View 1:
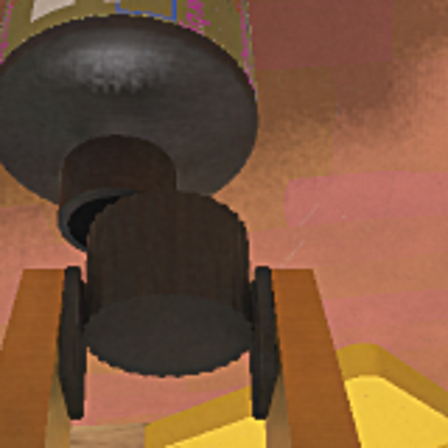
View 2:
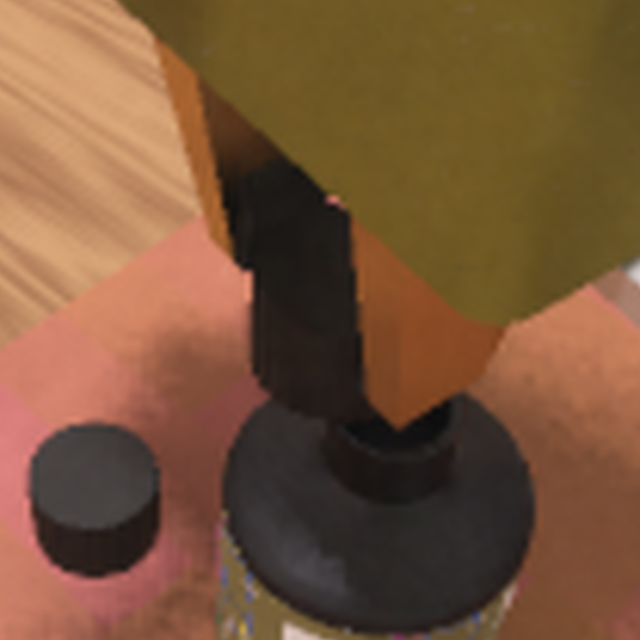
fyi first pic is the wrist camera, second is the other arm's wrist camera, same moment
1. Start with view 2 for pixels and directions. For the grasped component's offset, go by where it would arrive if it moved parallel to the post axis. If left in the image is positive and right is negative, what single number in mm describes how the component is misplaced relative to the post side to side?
+11 mm

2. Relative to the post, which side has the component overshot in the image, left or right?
Left

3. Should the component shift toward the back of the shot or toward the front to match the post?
Toward the front
